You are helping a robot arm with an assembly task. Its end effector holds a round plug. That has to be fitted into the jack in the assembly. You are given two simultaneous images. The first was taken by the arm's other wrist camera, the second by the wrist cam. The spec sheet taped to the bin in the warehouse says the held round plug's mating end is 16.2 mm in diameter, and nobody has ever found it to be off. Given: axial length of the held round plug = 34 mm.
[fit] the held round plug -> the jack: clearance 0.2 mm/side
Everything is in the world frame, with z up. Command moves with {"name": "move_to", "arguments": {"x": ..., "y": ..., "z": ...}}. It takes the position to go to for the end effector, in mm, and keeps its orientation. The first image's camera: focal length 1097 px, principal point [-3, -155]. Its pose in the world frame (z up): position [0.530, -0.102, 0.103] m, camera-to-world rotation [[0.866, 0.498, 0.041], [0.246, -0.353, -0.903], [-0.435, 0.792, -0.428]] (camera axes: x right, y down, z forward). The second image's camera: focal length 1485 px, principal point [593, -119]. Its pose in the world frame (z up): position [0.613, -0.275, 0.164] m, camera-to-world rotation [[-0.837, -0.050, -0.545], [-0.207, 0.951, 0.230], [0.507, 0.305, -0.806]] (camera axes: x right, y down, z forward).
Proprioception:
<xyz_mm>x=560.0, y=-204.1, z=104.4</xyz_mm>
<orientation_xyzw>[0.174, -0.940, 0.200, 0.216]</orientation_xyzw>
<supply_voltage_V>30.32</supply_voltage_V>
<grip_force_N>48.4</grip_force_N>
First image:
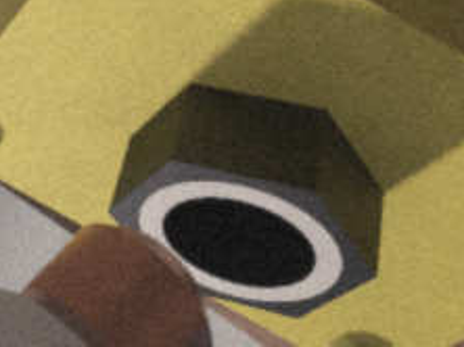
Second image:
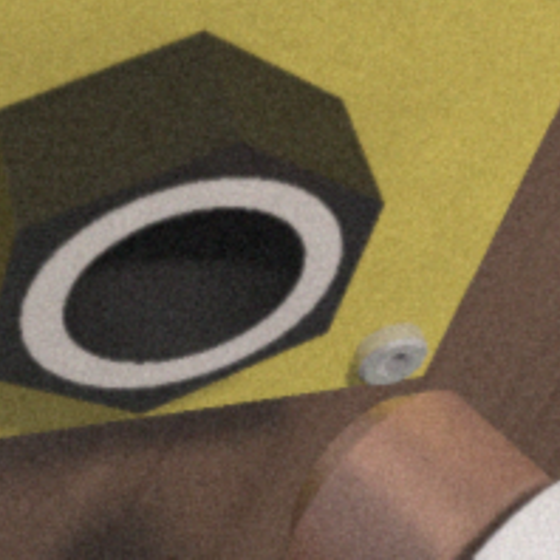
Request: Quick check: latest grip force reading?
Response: 48.4 N
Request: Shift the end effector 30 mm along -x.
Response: {"name": "move_to", "arguments": {"x": 530.0, "y": -204.1, "z": 104.4}}
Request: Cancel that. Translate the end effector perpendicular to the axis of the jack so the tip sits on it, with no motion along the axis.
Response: {"name": "move_to", "arguments": {"x": 570.7, "y": -210.0, "z": 106.6}}
